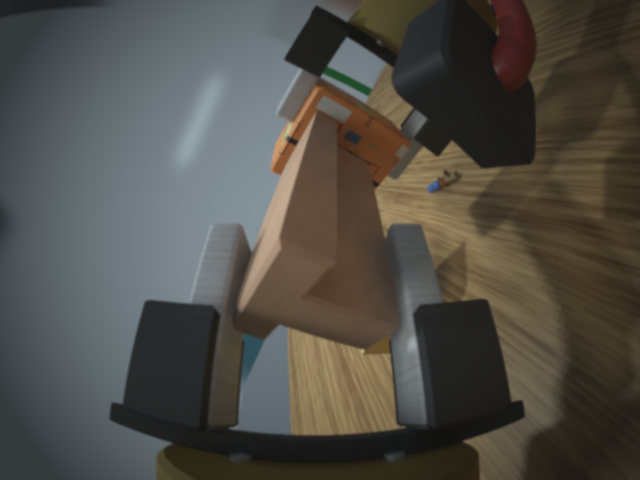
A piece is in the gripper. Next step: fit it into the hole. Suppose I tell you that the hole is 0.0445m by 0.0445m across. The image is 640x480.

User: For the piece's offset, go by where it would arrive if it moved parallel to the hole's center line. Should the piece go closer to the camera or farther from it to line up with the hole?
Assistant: Farther
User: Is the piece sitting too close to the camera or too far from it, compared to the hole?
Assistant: Too close
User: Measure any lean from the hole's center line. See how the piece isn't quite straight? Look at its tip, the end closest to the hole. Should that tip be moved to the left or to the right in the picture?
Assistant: Left
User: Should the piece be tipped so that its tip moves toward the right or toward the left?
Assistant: Its tip should move toward the left.
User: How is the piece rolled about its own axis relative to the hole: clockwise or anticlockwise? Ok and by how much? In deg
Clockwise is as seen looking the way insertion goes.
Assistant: 1 degree anticlockwise
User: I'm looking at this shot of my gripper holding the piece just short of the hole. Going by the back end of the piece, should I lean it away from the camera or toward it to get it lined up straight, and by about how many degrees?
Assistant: Away from the camera, 5°
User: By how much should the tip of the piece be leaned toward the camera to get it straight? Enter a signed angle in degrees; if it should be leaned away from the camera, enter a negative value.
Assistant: 5°
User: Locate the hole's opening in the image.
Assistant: [331, 158]
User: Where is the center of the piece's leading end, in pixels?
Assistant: [330, 156]
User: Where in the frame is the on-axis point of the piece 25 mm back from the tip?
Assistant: [329, 175]
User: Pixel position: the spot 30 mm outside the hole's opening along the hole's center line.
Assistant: [336, 184]
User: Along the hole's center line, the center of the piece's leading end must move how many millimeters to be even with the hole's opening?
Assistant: 5 mm
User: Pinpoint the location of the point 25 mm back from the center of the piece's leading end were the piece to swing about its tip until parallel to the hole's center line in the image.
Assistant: [335, 178]
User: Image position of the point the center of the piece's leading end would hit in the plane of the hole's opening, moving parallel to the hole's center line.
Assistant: [330, 152]
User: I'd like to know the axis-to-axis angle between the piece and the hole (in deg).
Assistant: 7
